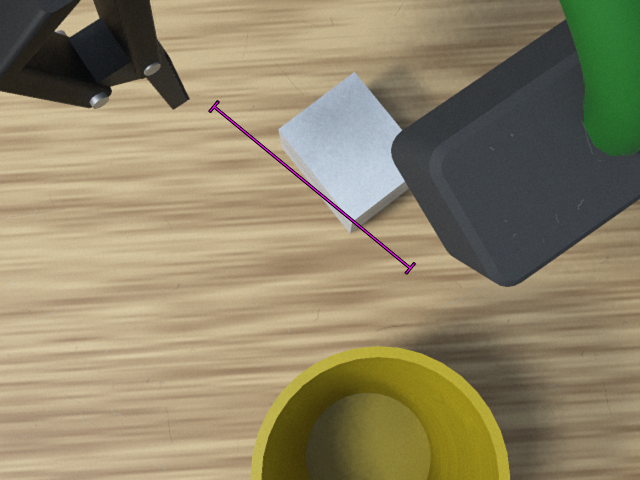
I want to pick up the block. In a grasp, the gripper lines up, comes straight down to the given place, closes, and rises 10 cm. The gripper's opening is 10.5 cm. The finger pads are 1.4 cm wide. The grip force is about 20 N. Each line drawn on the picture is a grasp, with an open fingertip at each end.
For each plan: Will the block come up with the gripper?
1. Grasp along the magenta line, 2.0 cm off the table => No.
